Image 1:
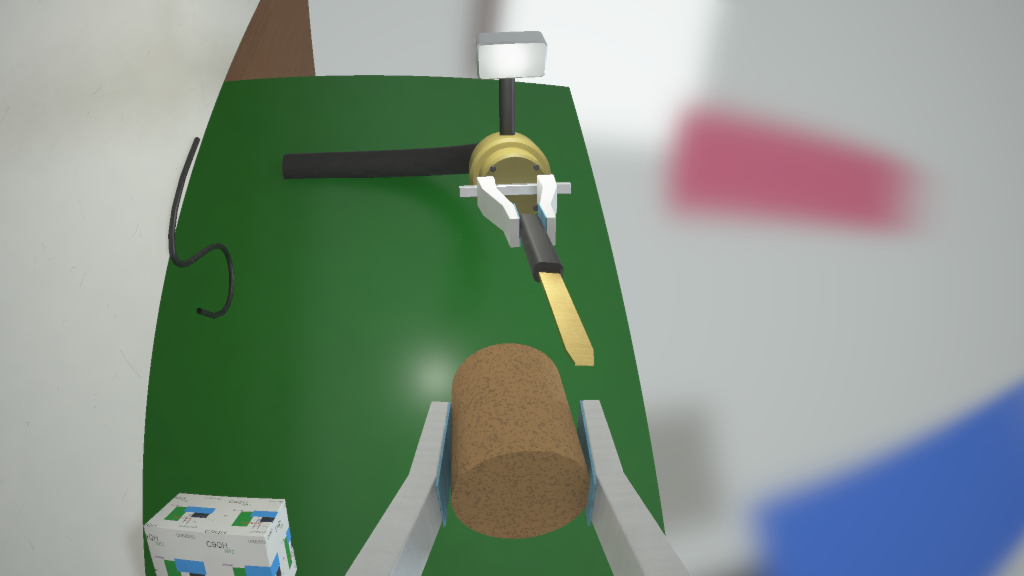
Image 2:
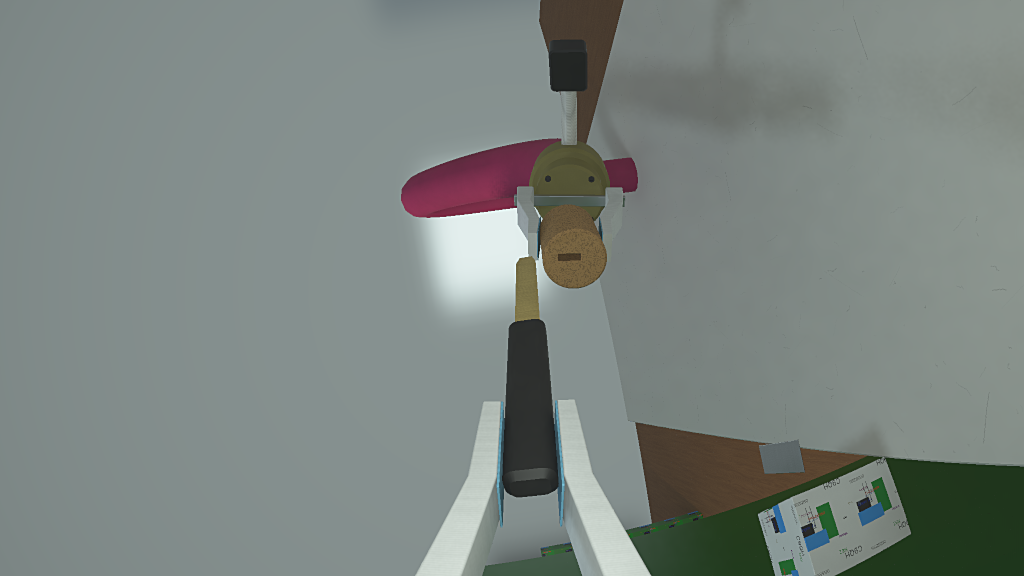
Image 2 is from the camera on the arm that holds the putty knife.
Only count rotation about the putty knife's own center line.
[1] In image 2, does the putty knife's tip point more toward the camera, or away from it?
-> away

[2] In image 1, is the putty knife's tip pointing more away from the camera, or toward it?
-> toward

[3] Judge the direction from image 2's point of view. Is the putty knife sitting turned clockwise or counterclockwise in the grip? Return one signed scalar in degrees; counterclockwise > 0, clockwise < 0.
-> 8

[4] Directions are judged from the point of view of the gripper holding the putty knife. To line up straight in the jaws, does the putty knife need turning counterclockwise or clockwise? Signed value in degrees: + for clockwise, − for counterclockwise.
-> 8
